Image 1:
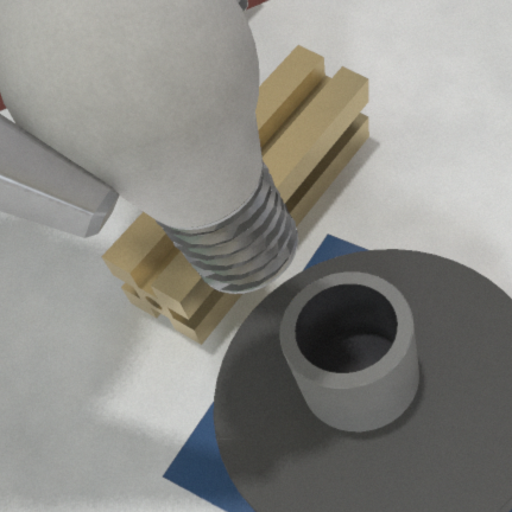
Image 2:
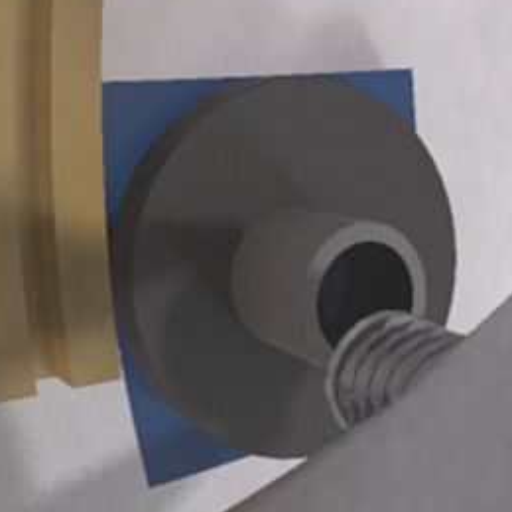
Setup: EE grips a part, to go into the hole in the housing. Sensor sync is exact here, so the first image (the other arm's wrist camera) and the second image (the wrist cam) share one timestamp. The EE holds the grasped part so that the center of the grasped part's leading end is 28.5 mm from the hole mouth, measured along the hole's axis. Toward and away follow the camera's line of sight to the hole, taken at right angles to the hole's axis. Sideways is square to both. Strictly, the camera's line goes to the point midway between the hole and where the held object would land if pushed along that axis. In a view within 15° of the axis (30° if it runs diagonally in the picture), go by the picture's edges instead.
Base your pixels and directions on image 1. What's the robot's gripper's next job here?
Swing the part's tail end 6° right and 2° to the near side, pivoting on its leading end. Move the part 16 mm right and 12 mm to the near side. Then slide it straight in.
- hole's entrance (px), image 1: (346, 327)
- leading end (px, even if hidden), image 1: (248, 250)
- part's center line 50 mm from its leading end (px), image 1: (143, 84)
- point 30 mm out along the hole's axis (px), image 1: (327, 262)
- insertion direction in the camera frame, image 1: [0.07, 0.46, 0.88]
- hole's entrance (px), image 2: (367, 301)
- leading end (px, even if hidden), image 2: (383, 374)
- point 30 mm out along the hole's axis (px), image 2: (463, 326)
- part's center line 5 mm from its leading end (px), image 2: (399, 382)
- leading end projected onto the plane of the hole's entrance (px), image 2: (296, 340)
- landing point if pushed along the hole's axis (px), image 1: (275, 312)
